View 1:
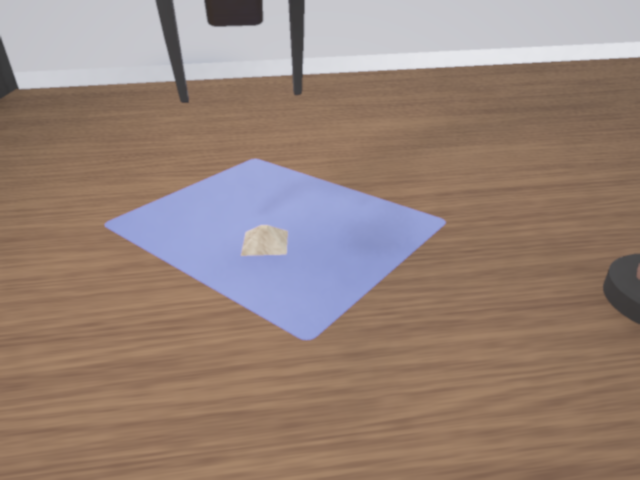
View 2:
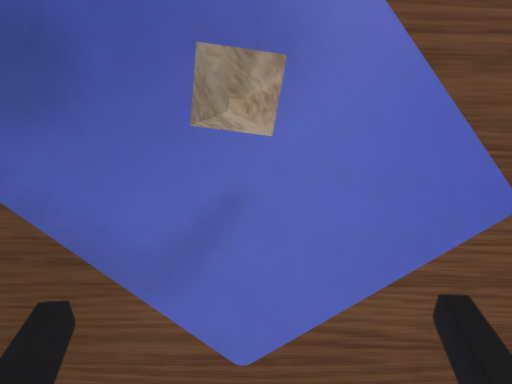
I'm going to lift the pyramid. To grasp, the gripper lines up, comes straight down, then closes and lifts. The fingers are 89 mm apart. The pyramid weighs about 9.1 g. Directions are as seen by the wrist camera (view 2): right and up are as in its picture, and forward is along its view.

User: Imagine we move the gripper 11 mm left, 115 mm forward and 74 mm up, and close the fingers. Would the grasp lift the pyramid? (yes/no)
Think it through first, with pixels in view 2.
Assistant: Open fingertips: (143, 103) and (321, 100)
Their height above the table: 10 mm
Way in: clear.
The fingers overlap it by 9 mm from their tips.
They meet a corner or a slope.
That's too steep for friction to hold.
Answer: no
